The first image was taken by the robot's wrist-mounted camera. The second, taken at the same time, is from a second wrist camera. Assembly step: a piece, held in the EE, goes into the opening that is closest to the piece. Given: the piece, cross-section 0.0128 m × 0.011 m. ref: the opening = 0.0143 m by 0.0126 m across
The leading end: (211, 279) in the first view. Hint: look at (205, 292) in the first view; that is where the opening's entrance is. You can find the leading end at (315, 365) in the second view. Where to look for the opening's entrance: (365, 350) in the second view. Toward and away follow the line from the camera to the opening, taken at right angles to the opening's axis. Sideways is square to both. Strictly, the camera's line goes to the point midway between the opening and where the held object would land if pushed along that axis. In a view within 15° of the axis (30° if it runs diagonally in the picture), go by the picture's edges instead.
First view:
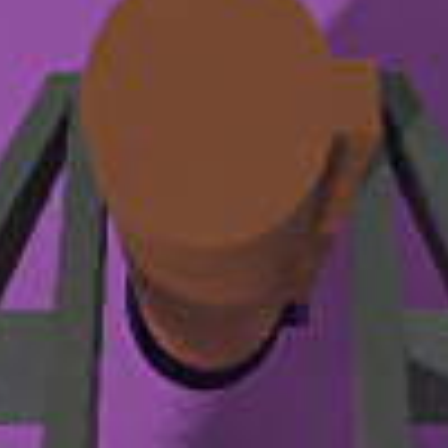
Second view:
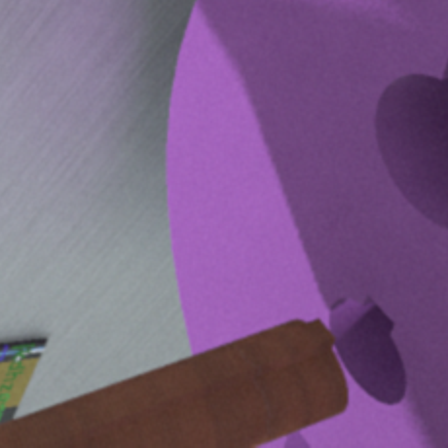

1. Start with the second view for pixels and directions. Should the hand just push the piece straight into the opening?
Yes. It's lined up and straight, so guide it straight in.
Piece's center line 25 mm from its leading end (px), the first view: (210, 235)
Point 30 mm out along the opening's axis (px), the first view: (200, 245)
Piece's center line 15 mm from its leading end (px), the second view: (207, 406)
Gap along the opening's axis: 7 mm
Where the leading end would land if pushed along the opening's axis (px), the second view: (365, 346)
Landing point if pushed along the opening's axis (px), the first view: (212, 289)

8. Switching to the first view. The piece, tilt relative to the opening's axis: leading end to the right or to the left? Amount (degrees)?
0 degrees
